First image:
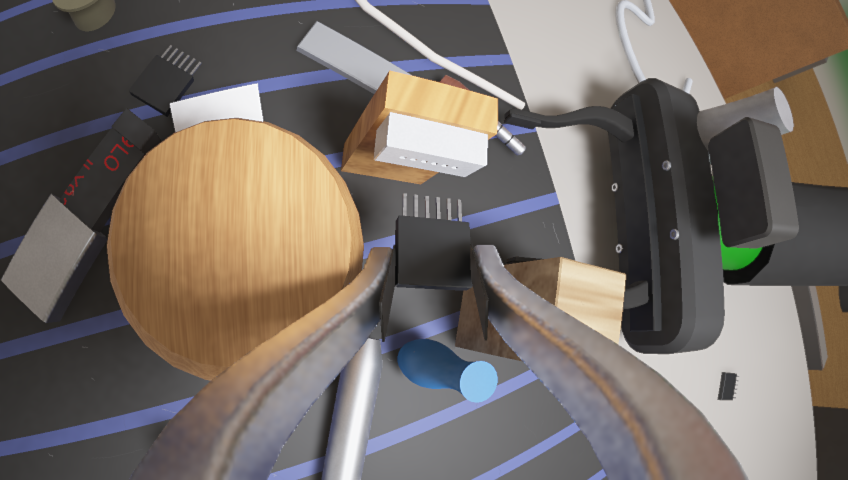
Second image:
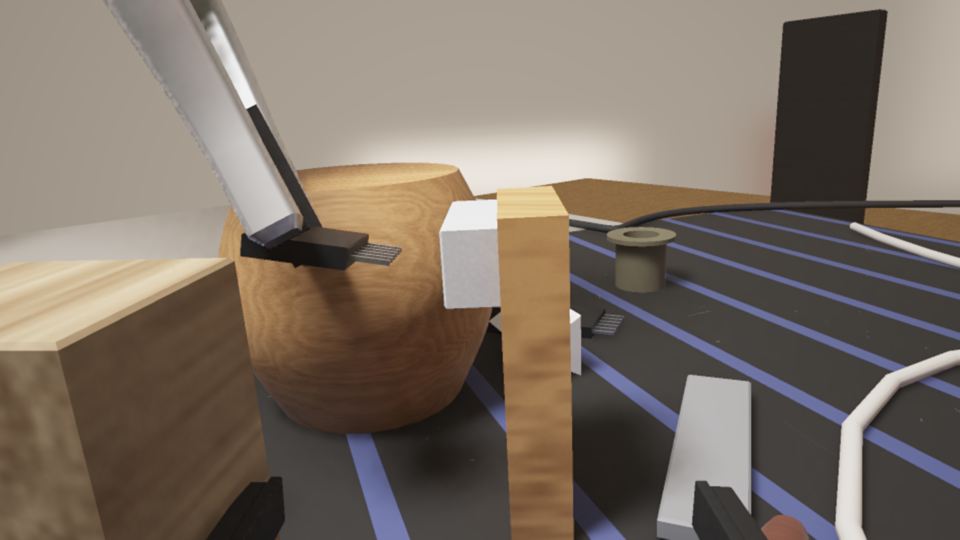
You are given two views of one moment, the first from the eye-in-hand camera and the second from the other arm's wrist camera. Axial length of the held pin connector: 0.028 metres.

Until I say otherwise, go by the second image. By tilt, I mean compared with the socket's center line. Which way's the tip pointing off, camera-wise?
Away from the camera.

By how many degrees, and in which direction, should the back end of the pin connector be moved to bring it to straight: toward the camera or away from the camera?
3°, away from the camera

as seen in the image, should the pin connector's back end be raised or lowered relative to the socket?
it should be lowered.

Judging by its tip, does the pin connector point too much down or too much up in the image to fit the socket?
down

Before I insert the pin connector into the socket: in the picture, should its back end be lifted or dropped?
Dropped

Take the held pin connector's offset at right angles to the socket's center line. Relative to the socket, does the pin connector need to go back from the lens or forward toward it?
Back from the lens, 1.7 mm.

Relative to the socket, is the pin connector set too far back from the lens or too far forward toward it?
Too far forward toward the lens, 1.7 mm.

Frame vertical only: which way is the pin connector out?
Toward the bottom

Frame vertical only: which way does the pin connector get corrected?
Toward the top

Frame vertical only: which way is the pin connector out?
Toward the bottom
